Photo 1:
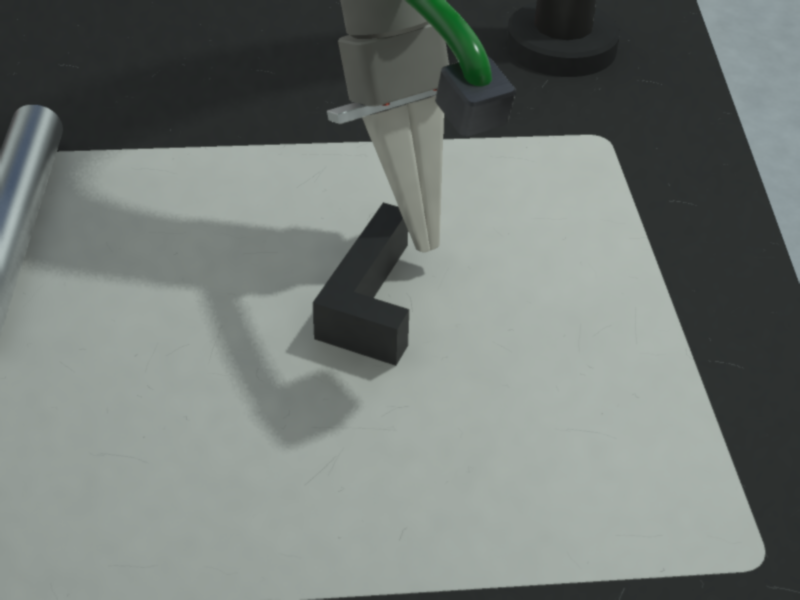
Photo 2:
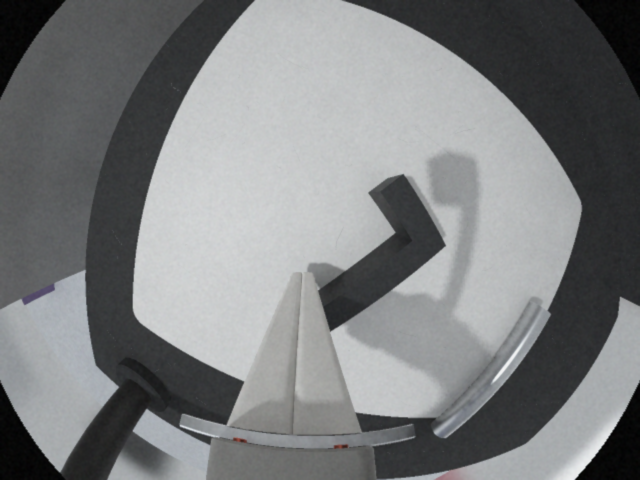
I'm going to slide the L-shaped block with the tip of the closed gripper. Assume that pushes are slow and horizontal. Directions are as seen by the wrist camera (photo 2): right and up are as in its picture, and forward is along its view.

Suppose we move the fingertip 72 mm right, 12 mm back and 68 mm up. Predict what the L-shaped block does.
It slides, and turns clockwise by about 20° (seen from above).
